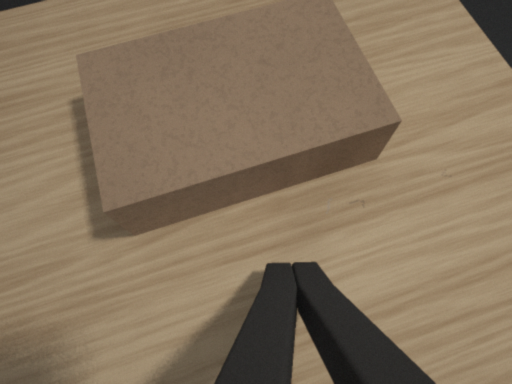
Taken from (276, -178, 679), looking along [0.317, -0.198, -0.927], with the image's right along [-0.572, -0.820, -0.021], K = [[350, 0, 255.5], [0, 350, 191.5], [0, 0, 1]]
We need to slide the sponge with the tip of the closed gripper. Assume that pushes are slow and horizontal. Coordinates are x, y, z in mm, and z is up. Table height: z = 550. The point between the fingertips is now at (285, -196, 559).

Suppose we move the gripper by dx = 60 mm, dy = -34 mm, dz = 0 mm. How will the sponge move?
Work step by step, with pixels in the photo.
The push goes from (291, 275) to (270, 105).
In the photo, it goes mostly up.
The center of mass is at (233, 109). Projected to the push's height, it's at (234, 117).
The push's line passes right of the center of mass.
Pushing up, right of the center of mass, turns it counterclockwise.
Answer: It slides, and turns counterclockwise by about 20° (seen from above).
